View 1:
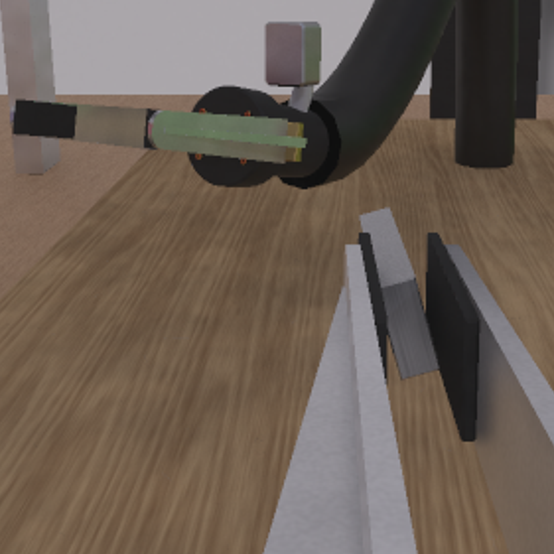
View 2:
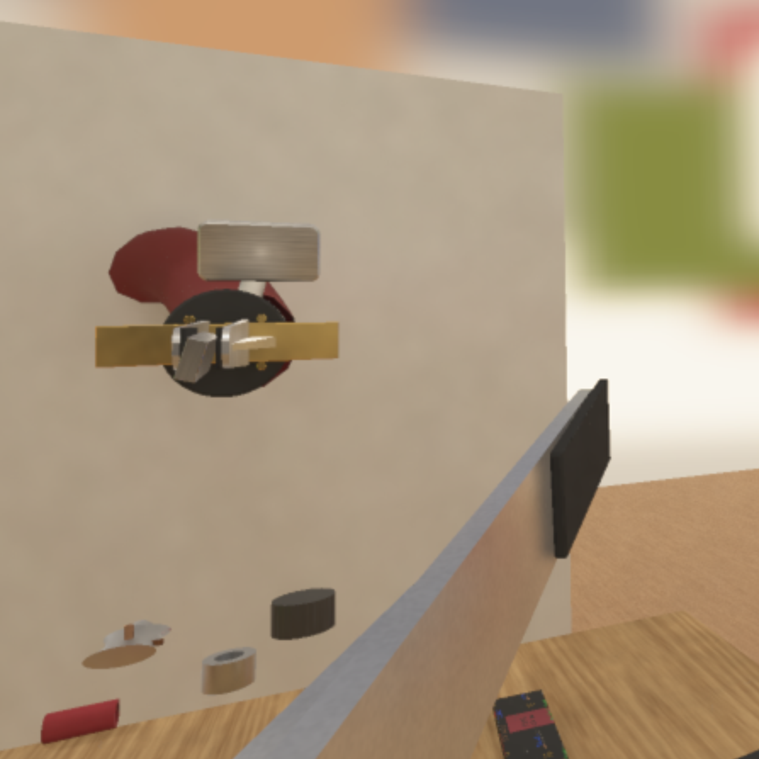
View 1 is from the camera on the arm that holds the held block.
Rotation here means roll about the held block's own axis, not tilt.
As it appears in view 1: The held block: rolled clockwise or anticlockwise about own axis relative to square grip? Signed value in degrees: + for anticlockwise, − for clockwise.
15.8

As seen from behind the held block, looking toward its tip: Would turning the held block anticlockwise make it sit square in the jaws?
no
